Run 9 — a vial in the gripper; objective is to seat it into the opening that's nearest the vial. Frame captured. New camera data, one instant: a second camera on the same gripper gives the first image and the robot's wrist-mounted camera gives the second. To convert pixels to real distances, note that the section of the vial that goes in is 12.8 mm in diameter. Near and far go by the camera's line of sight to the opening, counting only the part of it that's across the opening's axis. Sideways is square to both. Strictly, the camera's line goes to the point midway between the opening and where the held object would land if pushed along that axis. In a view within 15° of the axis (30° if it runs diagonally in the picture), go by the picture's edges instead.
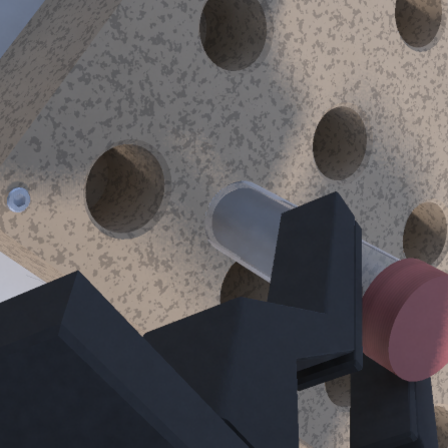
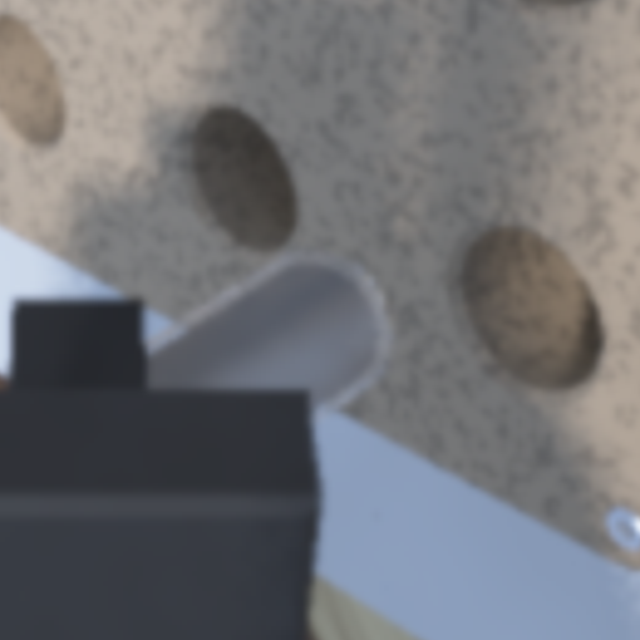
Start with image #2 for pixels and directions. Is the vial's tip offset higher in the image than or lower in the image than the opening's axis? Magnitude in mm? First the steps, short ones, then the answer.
Leading end at (334, 315), opening at (522, 313)
Gap along the axis ≈ 20.3 mm
Pushed straight in, it lands at (496, 226)
Its miss has a component of 88.5 px toward the top of the picture
Scale that way ≈ 11.29 px/mm
Offset = 88.5 / 11.29 = 7.8 mm
Final answer: 7.8 mm higher
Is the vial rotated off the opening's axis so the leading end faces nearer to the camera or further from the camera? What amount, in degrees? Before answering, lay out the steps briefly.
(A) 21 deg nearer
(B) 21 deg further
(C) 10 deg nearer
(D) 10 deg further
Leading end at (334, 315)
10 mm back along its center line: (262, 363)
If it were straight, that would be at (246, 363)
The difference has a component of 11.5 px nearer to the camera
At about 6.93 px/mm, that's 11.5 / 6.93 = 1.7 mm
Its tail end leans asin(1.7 / 10) = 10° that way, so its leading end points further from the camera
Final answer: D
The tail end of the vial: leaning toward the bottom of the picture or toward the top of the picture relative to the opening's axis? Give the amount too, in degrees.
4 deg down
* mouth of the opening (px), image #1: (129, 189)
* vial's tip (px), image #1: (233, 215)
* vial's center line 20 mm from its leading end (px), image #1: (304, 256)
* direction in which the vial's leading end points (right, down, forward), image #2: [0.67, -0.37, 0.65]
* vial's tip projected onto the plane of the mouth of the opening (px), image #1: (167, 198)
